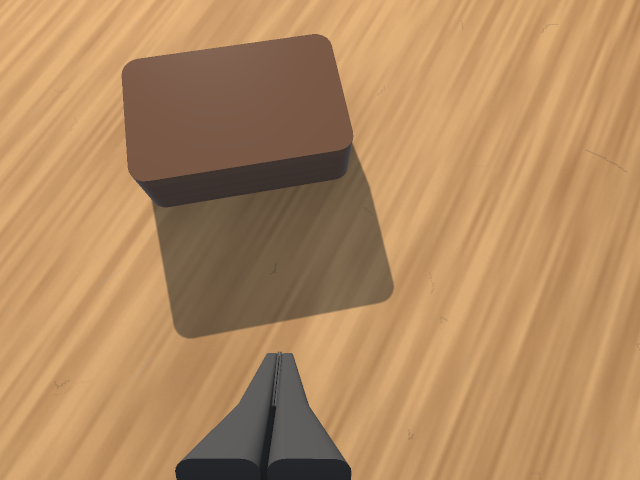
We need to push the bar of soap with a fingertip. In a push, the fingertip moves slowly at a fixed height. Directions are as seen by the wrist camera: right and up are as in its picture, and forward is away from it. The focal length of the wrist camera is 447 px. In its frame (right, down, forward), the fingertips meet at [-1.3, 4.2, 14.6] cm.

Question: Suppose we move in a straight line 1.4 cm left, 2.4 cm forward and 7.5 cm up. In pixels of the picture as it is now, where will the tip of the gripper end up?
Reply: [250, 152]

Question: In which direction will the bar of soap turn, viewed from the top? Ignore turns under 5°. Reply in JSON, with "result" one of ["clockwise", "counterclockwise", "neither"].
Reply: {"result": "neither"}

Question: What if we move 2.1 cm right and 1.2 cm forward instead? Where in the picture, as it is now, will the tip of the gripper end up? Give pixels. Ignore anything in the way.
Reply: [342, 358]

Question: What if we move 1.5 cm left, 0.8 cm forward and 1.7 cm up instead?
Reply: [239, 313]

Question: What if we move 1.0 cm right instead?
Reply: [310, 368]

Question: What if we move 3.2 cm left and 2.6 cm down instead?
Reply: [181, 448]

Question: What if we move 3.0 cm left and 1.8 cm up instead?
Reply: [187, 312]
